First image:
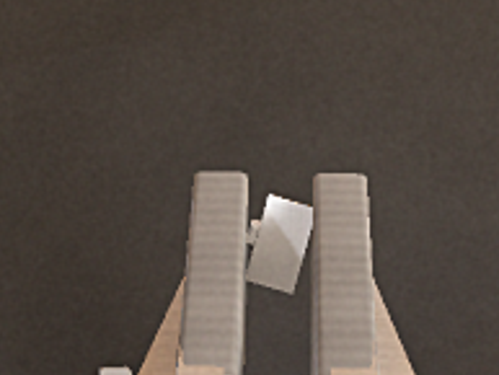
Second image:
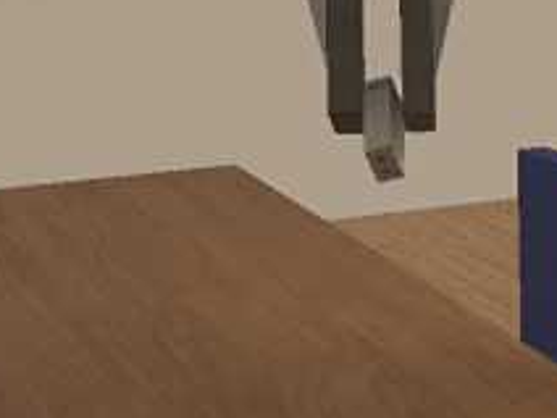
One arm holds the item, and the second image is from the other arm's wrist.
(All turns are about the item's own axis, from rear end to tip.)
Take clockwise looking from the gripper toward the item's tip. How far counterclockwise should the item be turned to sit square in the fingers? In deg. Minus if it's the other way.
15
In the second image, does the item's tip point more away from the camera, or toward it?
toward
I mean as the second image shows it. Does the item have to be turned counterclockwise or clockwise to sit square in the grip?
clockwise
